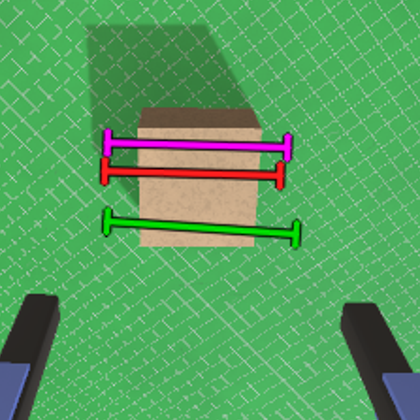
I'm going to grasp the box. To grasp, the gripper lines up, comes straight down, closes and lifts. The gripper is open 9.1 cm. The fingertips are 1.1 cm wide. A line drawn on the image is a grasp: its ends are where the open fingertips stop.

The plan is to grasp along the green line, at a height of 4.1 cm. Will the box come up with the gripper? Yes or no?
No
